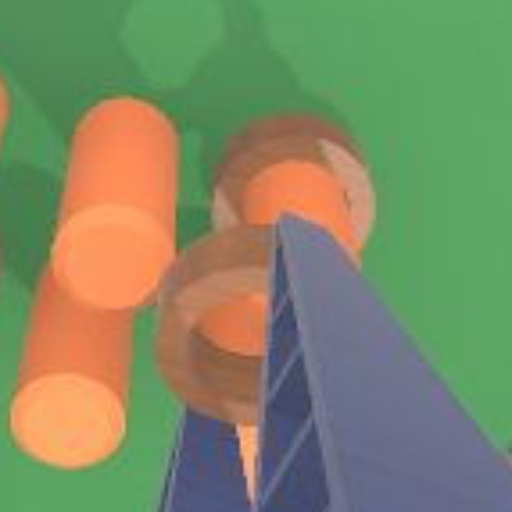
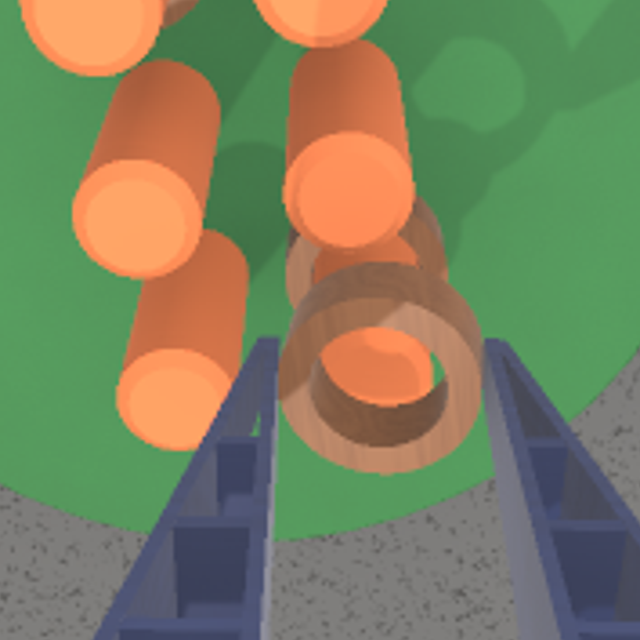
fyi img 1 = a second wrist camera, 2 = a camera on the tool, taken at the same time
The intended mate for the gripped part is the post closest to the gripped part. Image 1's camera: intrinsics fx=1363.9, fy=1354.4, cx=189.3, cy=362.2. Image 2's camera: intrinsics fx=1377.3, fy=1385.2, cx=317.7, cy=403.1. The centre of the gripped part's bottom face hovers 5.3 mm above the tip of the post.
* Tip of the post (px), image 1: [308, 314]
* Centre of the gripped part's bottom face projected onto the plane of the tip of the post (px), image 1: [253, 285]
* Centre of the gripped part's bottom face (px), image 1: [255, 304]
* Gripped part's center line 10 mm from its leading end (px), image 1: [254, 347]
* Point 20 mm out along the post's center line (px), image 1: [319, 390]
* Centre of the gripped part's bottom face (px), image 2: [384, 348]
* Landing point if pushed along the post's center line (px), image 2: [383, 329]
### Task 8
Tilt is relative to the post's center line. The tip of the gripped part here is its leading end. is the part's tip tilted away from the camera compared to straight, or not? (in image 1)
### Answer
no
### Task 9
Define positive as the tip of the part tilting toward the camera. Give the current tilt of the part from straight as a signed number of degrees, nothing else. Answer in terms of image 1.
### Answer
6
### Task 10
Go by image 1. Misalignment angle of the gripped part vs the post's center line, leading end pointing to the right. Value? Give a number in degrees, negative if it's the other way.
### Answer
3
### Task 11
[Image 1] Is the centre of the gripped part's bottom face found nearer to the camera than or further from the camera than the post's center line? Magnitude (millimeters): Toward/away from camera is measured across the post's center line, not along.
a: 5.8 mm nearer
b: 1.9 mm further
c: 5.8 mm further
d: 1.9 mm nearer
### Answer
a
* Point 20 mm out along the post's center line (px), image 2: [377, 465]
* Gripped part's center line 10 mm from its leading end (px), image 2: [378, 386]
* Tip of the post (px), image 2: [373, 386]
